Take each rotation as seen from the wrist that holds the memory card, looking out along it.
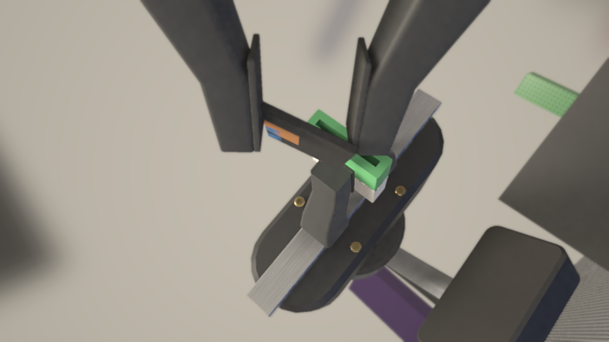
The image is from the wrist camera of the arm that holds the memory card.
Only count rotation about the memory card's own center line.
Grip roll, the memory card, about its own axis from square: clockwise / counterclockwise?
clockwise
